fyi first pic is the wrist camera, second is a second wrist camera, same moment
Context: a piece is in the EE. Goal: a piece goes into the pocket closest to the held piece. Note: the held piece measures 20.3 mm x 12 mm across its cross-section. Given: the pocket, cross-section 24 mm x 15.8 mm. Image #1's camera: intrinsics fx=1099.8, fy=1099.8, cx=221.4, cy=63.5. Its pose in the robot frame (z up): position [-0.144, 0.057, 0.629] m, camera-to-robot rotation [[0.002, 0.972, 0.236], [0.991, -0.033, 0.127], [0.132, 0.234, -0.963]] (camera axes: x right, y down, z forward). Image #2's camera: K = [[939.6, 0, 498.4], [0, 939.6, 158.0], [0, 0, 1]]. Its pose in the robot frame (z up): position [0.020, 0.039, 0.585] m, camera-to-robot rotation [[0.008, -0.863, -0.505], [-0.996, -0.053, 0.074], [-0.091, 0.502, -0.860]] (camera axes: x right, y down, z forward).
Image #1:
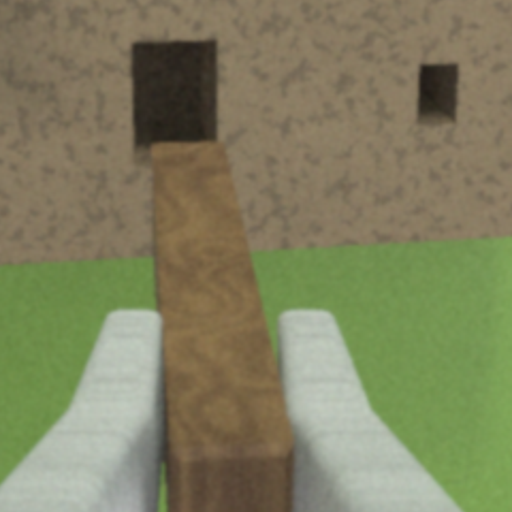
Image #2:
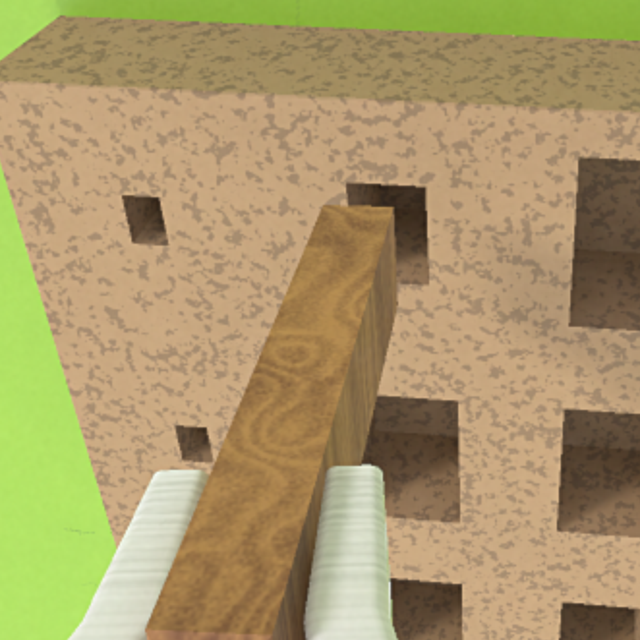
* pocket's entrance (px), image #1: [175, 104]
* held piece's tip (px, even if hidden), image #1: [187, 196]
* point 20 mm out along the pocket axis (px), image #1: [185, 136]
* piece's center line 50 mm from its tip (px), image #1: [209, 358]
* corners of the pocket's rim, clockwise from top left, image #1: [130, 42], [217, 39], [217, 164], [133, 167]
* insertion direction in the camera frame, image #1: [-0.13, -0.23, 0.96]
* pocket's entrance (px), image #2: [388, 235]
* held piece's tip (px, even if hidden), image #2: [362, 253]
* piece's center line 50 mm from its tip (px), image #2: [295, 465]
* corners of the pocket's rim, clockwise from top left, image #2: [345, 182], [425, 186], [429, 285], [354, 280]
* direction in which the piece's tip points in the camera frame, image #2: [0.04, -0.45, 0.89]
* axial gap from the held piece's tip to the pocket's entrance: 20.7 mm
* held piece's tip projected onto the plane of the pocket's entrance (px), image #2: [385, 191]
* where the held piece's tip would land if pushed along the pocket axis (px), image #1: [176, 158]
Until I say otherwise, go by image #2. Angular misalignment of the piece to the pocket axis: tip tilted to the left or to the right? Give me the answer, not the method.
left
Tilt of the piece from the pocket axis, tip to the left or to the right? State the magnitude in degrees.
left, 2°
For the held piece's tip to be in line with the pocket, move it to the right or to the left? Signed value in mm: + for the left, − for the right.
-3.5
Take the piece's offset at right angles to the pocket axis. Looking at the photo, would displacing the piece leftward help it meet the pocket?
No
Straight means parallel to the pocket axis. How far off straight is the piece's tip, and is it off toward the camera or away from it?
4°, away from the camera
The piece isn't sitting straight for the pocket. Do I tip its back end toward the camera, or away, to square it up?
Away
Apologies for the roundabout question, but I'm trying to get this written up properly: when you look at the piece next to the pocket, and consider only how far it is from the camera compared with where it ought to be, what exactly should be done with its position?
Move it farther from the camera
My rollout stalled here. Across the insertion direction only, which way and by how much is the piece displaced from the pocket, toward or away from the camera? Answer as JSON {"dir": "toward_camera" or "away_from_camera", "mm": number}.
{"dir": "toward_camera", "mm": 9.9}
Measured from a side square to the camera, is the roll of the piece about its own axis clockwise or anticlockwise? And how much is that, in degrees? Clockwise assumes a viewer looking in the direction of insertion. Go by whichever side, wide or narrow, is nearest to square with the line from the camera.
anticlockwise, 18°
